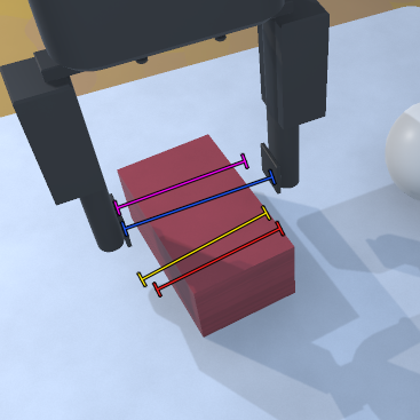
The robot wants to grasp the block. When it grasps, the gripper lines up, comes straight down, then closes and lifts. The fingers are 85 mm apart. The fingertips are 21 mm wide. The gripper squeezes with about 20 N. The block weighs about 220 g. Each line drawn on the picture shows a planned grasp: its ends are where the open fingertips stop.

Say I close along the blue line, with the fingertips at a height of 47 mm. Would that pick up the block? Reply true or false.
false
